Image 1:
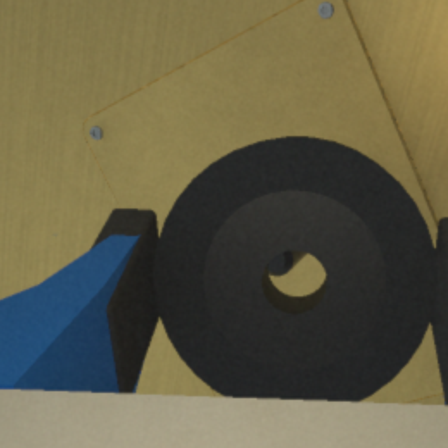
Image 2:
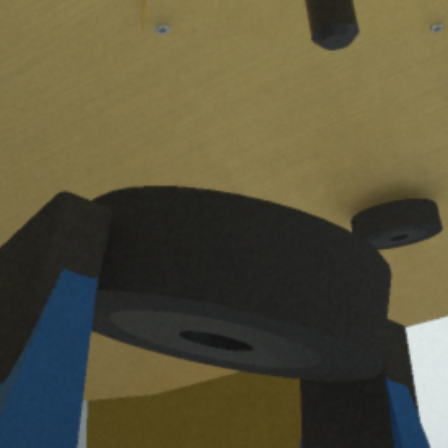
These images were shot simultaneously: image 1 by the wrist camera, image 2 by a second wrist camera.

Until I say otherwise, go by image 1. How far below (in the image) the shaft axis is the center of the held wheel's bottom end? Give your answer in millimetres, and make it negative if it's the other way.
-12

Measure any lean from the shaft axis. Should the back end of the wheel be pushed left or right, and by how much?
Left, 17°

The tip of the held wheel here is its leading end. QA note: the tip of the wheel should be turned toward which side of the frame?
Right

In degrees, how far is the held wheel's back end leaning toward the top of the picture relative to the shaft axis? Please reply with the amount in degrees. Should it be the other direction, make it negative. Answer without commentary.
9

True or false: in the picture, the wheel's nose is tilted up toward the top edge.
False

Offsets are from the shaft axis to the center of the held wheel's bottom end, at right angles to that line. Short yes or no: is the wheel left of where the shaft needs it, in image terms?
No

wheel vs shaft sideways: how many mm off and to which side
19 mm, right

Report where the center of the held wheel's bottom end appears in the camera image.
(297, 267)

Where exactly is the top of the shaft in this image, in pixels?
(272, 260)

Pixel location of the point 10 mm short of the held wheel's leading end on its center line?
(295, 278)

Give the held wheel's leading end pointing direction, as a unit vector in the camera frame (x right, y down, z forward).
[0.05, -0.22, 0.97]

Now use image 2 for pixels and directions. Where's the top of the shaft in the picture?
(336, 42)

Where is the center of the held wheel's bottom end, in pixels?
(238, 245)

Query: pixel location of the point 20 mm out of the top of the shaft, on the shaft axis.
(355, 140)

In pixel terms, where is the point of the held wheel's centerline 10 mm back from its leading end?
(222, 312)

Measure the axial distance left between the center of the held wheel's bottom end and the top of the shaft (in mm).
35 mm

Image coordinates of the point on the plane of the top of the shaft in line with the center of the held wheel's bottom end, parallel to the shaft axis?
(221, 50)

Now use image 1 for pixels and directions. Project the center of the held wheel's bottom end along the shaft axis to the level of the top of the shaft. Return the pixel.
(347, 219)
